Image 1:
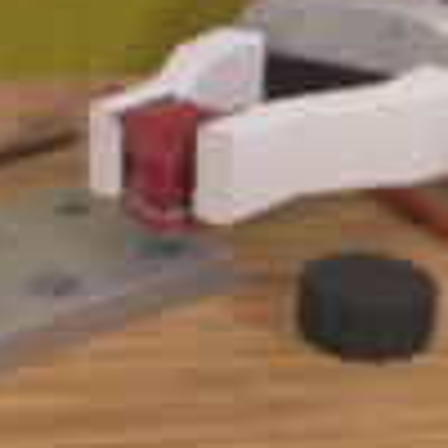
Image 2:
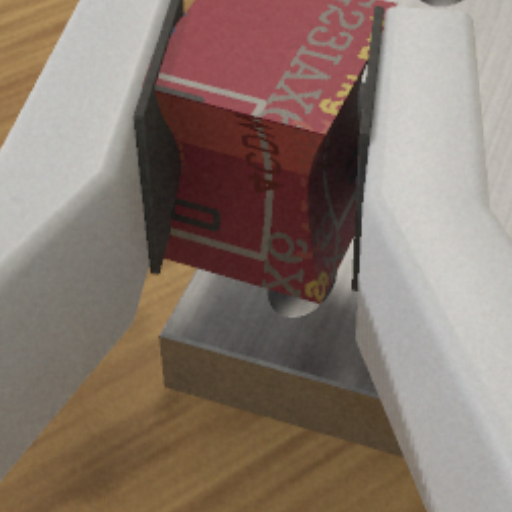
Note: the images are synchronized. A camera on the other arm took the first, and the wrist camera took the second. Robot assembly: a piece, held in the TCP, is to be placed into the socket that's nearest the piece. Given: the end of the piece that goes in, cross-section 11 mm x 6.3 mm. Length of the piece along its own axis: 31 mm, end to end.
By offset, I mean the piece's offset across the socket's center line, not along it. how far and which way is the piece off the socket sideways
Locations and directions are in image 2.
3.5 mm left
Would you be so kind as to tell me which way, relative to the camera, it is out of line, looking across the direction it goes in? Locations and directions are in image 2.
Away from the camera
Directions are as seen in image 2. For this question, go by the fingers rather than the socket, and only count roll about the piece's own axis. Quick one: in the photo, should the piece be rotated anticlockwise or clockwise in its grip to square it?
It should be rotated anticlockwise in its grip.
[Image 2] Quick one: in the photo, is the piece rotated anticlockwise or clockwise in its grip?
It's rotated clockwise in its grip.
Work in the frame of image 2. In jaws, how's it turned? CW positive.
+15°
